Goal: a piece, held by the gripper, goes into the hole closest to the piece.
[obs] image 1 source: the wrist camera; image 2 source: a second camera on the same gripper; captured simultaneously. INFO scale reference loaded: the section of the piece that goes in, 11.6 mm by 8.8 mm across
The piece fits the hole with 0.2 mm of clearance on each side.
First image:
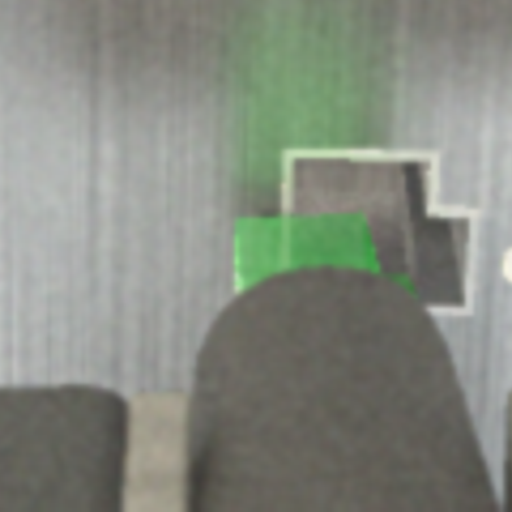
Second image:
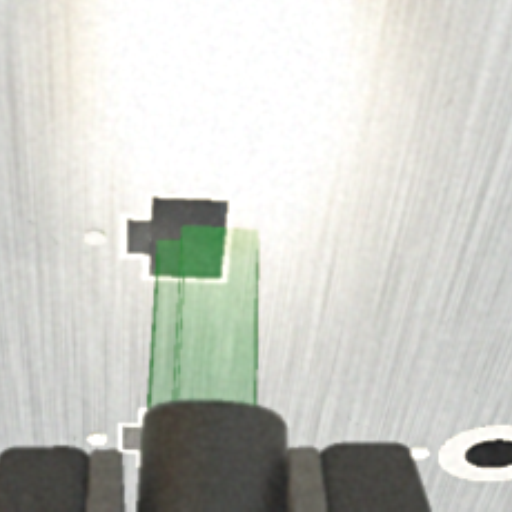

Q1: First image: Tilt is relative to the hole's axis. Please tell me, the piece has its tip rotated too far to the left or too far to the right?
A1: Too far to the left.
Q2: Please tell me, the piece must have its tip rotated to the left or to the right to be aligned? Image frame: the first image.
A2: To the right.
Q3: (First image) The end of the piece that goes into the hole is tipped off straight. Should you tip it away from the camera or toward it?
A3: toward
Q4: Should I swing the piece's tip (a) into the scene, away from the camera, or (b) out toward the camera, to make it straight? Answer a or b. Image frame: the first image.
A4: b
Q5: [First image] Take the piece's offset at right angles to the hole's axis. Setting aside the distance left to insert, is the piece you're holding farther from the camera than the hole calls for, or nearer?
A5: Farther
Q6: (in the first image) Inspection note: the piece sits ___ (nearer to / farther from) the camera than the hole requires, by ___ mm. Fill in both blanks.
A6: Farther from, 1.8 mm
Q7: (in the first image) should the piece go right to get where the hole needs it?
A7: yes
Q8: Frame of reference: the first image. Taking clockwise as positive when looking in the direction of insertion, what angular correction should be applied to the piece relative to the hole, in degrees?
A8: 3°
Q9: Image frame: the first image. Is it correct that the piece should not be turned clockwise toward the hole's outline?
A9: No
